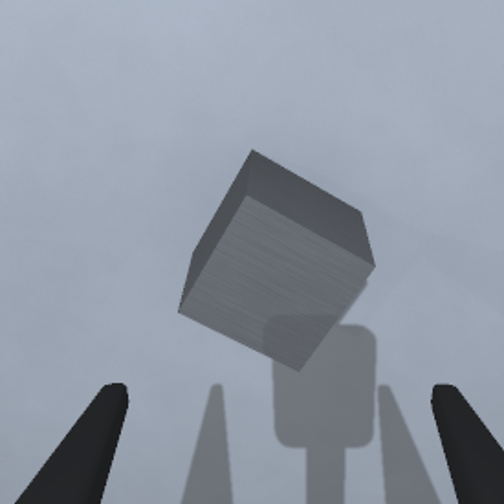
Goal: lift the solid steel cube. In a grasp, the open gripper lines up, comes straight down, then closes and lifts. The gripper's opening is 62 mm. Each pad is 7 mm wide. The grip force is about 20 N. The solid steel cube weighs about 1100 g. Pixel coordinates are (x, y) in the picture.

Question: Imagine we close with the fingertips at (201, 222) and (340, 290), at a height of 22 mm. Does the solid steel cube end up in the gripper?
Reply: Yes.
